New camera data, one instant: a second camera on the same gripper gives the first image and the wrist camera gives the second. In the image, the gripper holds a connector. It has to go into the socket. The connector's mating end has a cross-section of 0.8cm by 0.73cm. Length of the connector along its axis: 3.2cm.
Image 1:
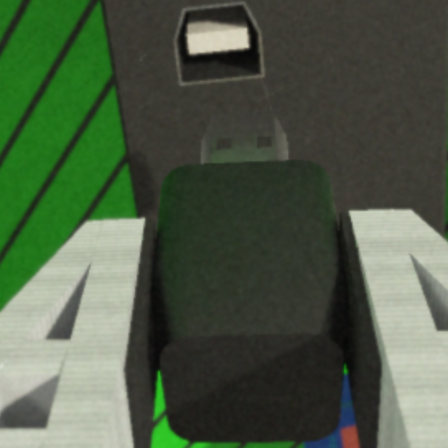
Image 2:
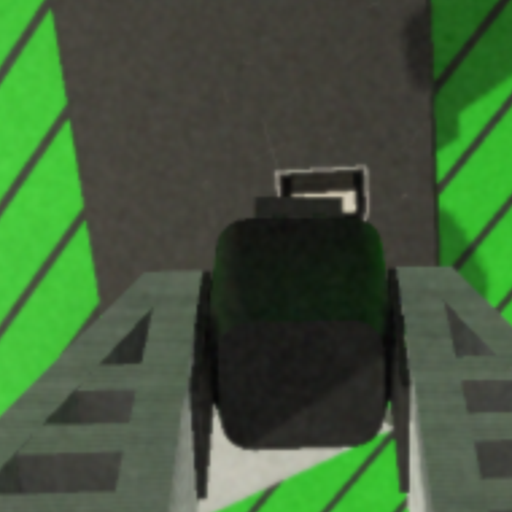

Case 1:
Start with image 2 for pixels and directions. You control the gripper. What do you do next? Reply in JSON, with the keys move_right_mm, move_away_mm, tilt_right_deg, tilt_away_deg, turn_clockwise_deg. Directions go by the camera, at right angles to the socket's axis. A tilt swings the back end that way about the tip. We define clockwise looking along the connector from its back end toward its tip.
{"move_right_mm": 2.4, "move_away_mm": 4.5, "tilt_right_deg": 0, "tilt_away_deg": 5, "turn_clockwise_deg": -3}
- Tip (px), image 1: (244,143)
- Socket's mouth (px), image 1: (217,43)
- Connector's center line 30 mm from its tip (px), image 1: (251,371)
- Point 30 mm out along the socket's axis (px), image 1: (215,179)
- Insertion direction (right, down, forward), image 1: [0.06, -0.53, 0.85]
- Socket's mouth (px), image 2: (324,206)
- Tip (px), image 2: (300,232)
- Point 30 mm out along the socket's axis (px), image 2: (330,355)
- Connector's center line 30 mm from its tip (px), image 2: (301,375)
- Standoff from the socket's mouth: 15 mm
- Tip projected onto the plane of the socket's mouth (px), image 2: (299,166)
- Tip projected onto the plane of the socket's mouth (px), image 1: (241,81)
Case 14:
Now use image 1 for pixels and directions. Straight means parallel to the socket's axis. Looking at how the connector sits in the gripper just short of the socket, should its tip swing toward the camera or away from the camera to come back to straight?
Its tip should swing 5.3° away from the camera.
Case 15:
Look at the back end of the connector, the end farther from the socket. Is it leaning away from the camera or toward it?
Away
